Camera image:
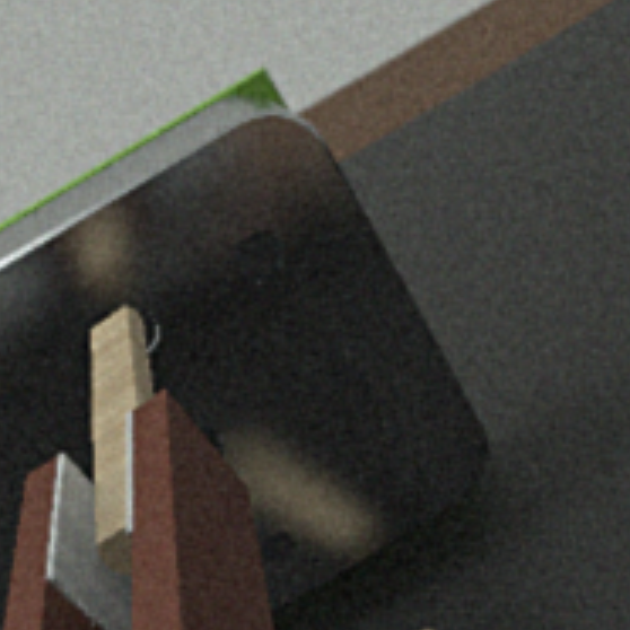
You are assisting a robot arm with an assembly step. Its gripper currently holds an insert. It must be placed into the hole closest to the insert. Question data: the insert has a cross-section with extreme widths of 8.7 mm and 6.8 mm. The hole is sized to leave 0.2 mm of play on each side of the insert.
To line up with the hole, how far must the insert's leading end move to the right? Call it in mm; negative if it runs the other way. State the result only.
2.6
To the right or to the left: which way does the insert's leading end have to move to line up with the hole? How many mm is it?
2.6 mm right
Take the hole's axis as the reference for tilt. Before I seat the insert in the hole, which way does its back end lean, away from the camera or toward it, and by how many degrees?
Away from the camera, by 2 degrees.
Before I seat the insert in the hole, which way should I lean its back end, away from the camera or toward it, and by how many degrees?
Toward the camera, by 2 degrees.
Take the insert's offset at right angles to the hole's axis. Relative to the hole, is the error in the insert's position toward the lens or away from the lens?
Toward the lens
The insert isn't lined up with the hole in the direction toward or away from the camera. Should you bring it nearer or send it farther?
Farther
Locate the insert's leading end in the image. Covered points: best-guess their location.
[117, 328]
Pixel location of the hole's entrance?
[132, 331]
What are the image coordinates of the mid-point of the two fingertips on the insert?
[137, 482]
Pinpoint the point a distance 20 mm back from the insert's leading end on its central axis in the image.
[121, 372]
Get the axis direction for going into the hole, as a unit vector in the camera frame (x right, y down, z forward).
[-0.07, -0.10, 0.99]
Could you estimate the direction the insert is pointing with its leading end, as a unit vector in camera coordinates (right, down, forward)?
[-0.06, -0.14, 0.99]
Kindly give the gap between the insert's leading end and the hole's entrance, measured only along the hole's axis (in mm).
16.8
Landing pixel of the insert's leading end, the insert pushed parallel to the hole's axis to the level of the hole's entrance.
[113, 301]
